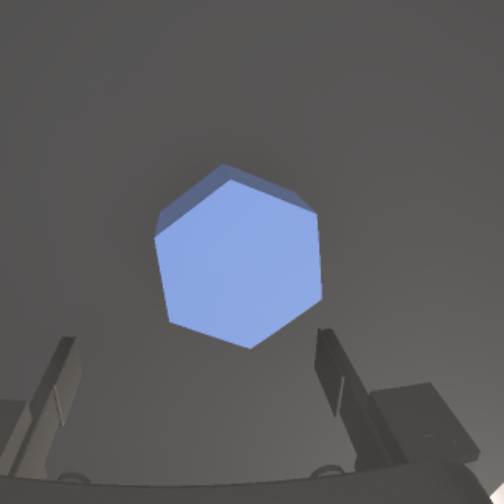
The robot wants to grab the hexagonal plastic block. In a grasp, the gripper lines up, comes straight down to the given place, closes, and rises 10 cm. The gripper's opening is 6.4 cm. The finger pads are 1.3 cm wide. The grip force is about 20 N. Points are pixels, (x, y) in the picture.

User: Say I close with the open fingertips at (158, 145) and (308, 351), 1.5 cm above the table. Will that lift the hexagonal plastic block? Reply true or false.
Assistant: true
